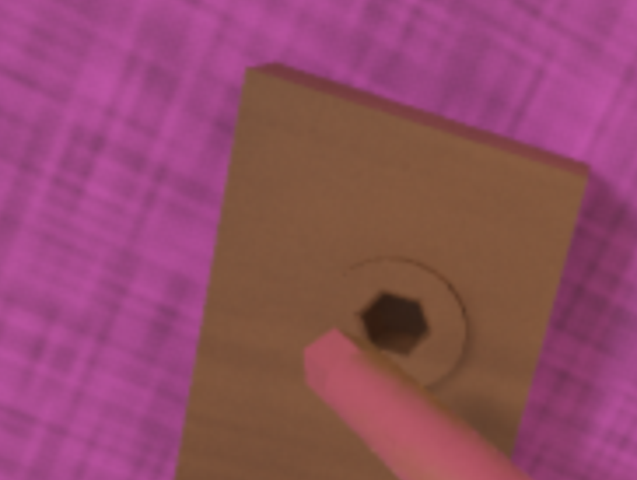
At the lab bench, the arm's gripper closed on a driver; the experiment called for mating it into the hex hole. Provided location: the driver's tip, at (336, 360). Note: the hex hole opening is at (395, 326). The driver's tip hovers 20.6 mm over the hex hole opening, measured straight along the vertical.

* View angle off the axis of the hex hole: 20 deg
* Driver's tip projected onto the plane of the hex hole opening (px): (368, 320)
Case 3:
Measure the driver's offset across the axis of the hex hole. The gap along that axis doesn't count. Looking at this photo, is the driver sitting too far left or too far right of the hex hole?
It's sitting too far left.
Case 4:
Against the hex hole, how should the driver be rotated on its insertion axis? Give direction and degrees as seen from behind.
Anticlockwise 15°
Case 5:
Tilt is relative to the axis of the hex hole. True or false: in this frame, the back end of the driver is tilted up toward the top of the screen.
False
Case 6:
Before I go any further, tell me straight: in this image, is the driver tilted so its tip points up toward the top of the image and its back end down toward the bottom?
Yes
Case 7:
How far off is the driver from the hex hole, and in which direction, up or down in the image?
1.2 mm up
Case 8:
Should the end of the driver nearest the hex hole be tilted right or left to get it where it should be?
right
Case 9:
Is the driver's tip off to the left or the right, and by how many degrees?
The left, 31°
